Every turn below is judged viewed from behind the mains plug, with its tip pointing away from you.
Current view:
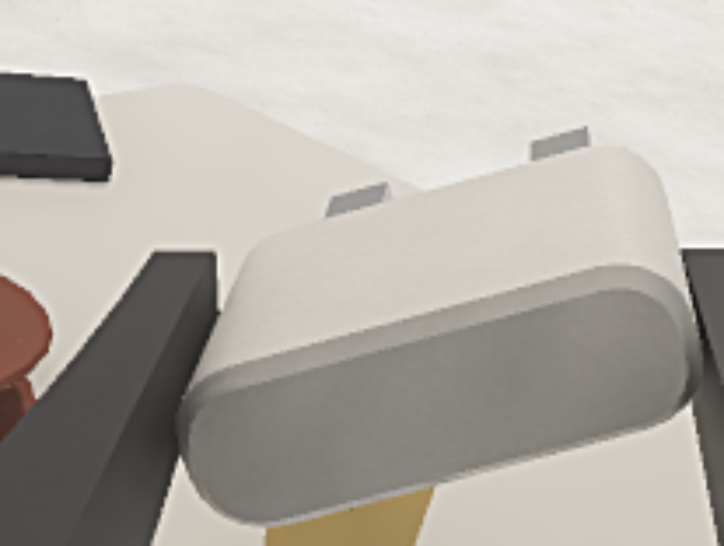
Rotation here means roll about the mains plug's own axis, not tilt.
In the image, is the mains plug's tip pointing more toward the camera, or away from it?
away
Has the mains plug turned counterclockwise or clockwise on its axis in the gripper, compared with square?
counterclockwise
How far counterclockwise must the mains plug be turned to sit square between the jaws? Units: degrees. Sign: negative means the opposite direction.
-17
